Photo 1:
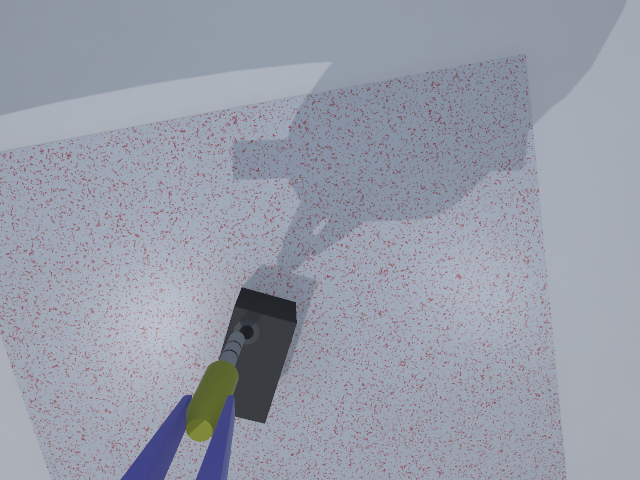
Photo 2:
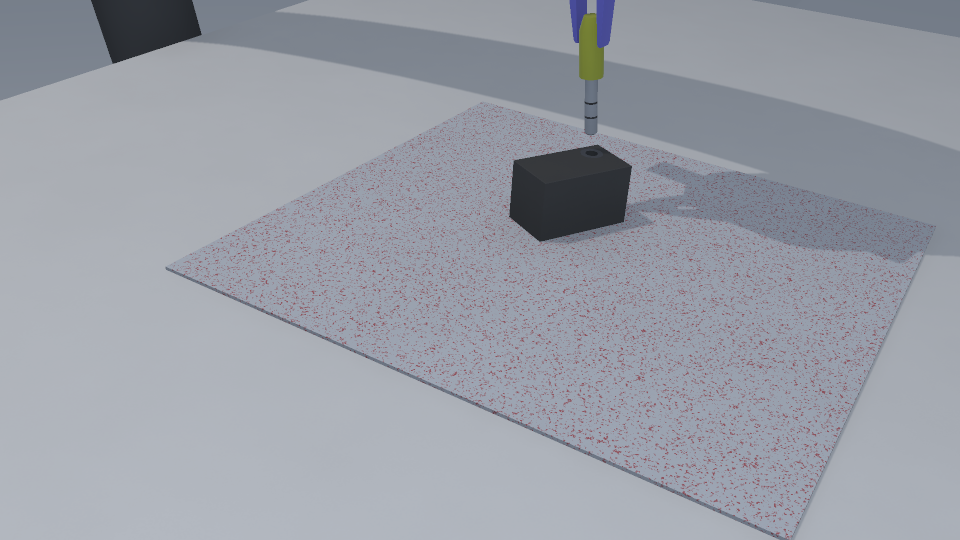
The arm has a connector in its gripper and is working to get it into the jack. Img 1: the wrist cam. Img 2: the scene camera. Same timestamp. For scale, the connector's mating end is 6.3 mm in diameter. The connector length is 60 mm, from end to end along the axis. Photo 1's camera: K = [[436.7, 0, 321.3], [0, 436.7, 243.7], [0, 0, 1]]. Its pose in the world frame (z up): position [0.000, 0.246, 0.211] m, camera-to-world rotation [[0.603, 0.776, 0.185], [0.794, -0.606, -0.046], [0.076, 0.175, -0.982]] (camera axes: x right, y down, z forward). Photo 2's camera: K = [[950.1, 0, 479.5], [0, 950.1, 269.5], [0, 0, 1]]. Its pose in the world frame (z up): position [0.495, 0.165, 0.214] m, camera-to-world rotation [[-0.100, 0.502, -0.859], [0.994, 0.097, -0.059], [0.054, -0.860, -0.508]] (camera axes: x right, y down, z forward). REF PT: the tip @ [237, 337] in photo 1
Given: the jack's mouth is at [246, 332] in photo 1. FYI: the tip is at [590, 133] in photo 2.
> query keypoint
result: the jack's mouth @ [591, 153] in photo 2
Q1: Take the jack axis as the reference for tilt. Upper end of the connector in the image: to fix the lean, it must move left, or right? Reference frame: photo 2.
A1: right
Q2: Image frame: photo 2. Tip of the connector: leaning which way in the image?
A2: Right
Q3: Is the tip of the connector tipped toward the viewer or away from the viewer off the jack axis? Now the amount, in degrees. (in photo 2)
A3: away, 1°
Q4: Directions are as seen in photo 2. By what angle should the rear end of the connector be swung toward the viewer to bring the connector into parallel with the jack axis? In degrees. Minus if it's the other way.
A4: -1
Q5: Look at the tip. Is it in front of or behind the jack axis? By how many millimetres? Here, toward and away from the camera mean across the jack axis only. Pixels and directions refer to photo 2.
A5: behind, 3 mm
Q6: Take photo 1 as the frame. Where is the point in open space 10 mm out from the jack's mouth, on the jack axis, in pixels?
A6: [244, 341]
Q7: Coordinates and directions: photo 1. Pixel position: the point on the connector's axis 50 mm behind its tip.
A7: [207, 409]
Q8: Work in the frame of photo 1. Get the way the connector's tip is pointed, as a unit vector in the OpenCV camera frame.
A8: [0.00, -0.25, 0.97]
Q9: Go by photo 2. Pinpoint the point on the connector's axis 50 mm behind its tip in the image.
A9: [591, 35]
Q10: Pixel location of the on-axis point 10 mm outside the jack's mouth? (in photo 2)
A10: [593, 134]
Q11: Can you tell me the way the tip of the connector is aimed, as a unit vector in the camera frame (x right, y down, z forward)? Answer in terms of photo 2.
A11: [0.05, 0.86, 0.51]
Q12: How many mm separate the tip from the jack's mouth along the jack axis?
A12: 9 mm
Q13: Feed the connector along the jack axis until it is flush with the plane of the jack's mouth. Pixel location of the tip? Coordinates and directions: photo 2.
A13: [588, 150]
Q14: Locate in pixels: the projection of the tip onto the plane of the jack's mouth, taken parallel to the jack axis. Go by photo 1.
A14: [240, 329]
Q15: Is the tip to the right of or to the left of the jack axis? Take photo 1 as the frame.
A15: left
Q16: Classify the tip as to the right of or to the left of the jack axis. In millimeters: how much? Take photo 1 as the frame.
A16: left, 3 mm
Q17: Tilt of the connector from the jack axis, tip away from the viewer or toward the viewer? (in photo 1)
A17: toward
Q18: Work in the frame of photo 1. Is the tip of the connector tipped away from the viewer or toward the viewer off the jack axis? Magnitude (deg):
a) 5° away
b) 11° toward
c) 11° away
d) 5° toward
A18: d
